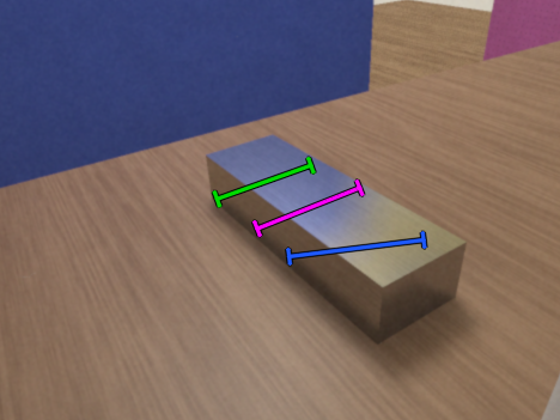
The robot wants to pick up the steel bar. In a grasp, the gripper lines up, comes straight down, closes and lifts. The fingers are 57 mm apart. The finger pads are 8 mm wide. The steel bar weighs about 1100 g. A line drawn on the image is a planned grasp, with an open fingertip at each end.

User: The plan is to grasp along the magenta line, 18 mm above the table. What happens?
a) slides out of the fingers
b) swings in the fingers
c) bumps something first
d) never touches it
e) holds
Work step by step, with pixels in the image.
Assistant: Open fingertips: (257, 228) and (359, 187)
Way in: clear.
The fingers overlap it by 8 mm from their tips.
Width at the pads: 41 mm
Once gripped, the pads press on it head-on.
Weight: about 1100 g
Center of mass: (313, 216), 1 mm horizontally from the middle of where it's gripped
The pads can hold that.
Answer: e
